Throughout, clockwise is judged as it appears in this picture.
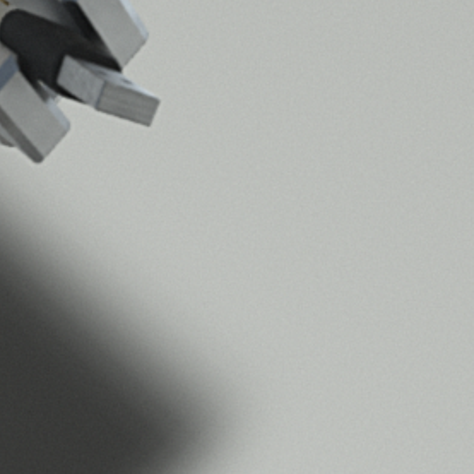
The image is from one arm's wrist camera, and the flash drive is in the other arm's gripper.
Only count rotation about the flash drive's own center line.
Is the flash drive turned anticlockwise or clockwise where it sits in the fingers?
anticlockwise
